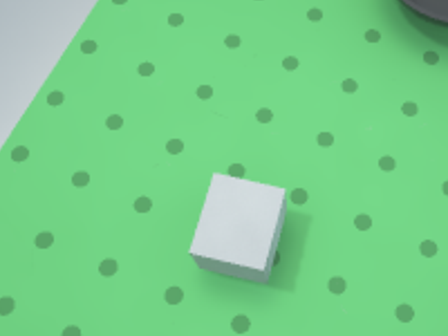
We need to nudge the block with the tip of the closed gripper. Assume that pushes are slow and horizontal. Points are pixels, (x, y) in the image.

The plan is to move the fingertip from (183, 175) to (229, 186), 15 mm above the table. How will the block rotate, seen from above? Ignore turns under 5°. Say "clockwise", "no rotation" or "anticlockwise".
clockwise
